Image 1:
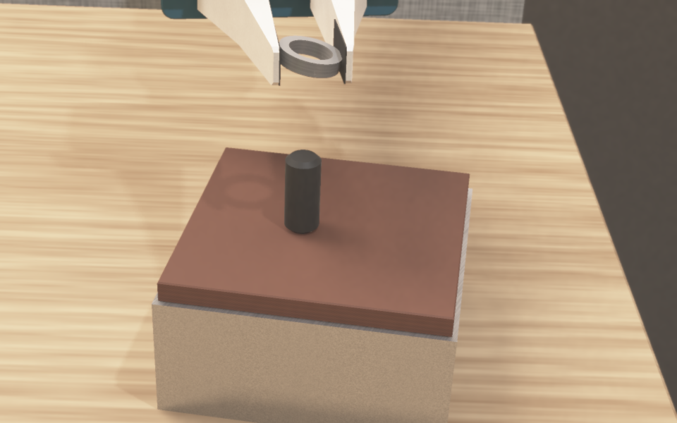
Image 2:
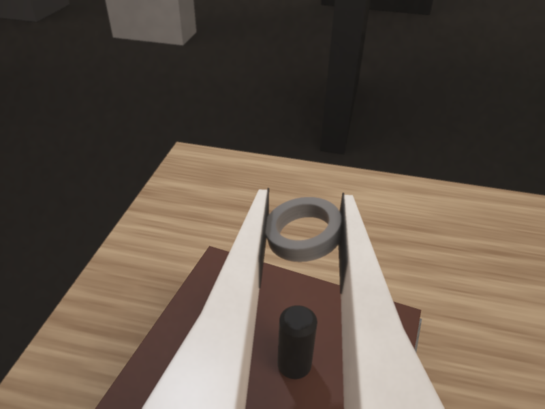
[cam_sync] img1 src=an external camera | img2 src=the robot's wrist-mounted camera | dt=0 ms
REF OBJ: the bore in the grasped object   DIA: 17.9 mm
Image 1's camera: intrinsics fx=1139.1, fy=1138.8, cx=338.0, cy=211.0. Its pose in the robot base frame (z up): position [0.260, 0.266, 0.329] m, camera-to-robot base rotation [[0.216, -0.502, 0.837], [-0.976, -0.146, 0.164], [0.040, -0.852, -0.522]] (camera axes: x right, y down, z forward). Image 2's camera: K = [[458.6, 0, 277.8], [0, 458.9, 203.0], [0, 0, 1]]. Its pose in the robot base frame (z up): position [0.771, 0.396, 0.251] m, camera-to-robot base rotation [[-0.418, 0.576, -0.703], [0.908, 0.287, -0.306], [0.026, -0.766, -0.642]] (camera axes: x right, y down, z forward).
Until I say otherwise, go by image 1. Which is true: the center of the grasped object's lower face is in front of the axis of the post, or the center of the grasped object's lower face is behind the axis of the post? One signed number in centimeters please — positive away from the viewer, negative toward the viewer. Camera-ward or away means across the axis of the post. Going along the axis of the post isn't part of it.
-0.26
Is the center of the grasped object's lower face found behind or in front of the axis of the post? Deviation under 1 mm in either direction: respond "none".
in front
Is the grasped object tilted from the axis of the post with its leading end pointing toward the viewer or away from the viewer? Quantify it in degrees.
toward, 1°
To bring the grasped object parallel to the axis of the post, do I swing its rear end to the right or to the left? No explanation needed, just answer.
left
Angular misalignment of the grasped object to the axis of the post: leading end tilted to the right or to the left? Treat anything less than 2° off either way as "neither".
left
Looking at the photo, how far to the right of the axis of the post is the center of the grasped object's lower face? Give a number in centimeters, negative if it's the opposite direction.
0.06
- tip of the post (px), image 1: (303, 155)
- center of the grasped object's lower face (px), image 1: (307, 63)
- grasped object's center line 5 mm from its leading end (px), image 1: (310, 52)
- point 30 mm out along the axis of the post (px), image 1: (305, 90)
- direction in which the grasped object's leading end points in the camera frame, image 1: [-0.24, 0.84, 0.48]
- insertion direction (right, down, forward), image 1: [-0.04, 0.85, 0.52]
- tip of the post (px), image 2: (298, 317)
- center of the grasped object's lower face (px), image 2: (305, 234)
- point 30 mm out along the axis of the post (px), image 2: (303, 266)
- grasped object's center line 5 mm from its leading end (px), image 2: (302, 223)
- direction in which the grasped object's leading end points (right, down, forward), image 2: [0.18, 0.77, 0.62]
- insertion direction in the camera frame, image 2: [-0.03, 0.77, 0.64]
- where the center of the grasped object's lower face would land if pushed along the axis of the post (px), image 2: (298, 312)
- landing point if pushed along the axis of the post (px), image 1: (304, 158)
